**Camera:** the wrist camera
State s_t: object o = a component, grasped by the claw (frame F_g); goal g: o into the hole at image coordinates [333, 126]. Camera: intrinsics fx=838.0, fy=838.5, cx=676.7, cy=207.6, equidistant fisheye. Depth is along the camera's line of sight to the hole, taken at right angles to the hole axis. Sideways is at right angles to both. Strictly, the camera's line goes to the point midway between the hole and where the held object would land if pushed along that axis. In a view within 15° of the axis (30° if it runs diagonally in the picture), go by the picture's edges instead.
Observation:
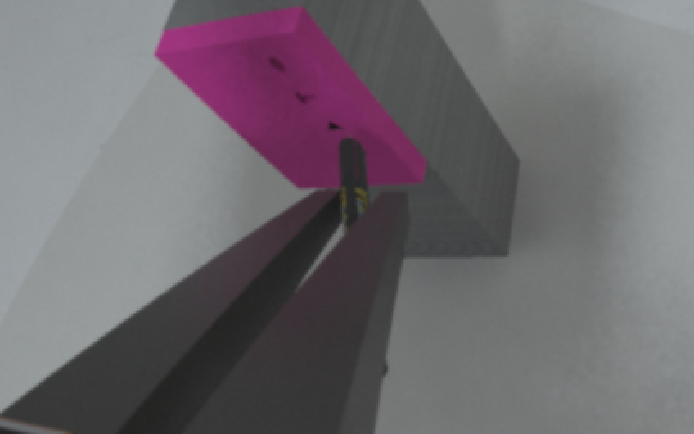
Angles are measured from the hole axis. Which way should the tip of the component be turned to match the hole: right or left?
Right
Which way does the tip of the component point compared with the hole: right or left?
Left
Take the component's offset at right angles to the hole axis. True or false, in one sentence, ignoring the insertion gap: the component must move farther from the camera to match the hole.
True, it must move farther from the camera.
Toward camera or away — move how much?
4.7 mm away from the camera.
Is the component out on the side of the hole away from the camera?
No
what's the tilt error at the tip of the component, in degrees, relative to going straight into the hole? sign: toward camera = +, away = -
-26°
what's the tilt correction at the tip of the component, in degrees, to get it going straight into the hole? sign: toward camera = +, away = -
+26°
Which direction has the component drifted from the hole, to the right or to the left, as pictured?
It has drifted to the right.
